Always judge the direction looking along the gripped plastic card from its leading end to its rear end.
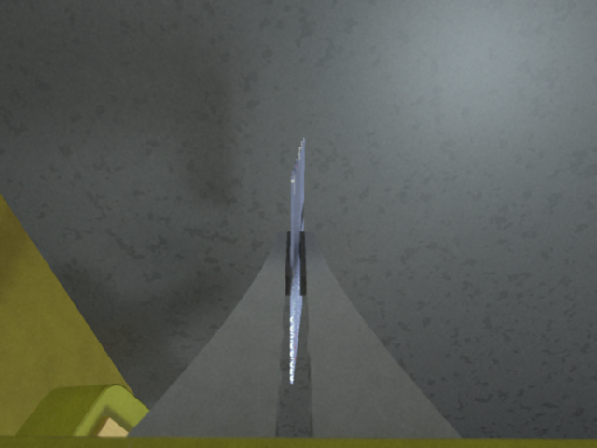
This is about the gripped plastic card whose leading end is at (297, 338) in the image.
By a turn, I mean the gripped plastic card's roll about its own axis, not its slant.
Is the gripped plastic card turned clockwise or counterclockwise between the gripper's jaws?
Counterclockwise

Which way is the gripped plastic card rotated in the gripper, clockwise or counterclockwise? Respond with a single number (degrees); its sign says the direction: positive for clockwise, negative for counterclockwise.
-4.6
